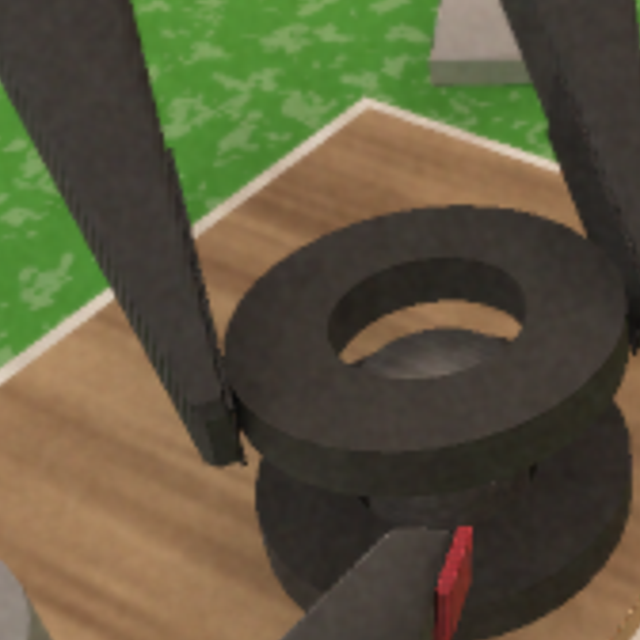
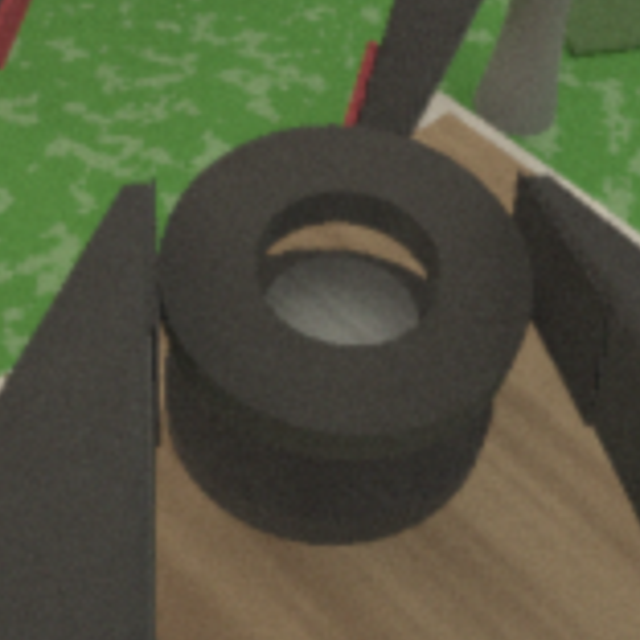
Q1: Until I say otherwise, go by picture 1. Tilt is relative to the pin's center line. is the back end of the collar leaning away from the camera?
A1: yes

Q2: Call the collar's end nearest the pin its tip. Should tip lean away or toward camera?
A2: away

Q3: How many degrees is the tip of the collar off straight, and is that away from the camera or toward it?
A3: 4°, toward the camera
